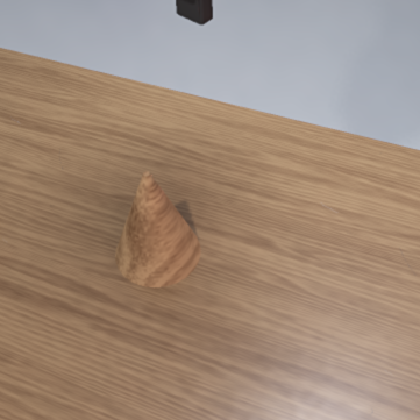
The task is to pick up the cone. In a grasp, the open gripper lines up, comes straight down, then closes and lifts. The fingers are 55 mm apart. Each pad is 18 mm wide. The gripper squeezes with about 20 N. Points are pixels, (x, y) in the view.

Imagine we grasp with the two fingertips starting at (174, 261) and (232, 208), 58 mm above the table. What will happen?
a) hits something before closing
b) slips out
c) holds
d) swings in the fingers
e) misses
e
